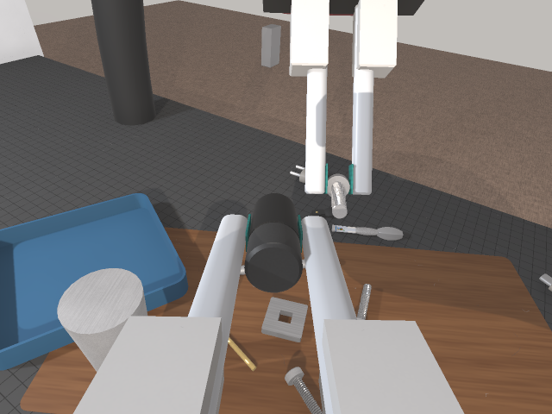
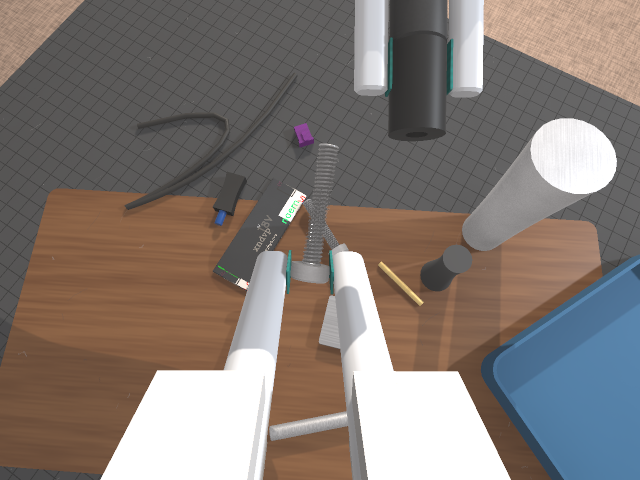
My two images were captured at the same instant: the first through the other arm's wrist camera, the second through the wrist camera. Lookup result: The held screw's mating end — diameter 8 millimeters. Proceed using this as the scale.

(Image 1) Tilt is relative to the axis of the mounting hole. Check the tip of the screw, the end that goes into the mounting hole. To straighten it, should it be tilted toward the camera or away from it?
Away from it
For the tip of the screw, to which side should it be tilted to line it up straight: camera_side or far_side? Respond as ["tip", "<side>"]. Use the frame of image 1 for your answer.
["tip", "far_side"]
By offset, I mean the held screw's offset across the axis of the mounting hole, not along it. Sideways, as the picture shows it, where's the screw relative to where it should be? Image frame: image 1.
Too far right
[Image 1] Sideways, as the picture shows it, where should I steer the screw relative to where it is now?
Further left
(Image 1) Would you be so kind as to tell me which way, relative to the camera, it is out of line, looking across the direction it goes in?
Away from the camera
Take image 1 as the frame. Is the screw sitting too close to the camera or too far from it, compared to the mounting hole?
Too far
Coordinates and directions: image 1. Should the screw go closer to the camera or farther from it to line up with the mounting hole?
Closer
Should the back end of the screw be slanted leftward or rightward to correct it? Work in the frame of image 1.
It should be slanted leftward.
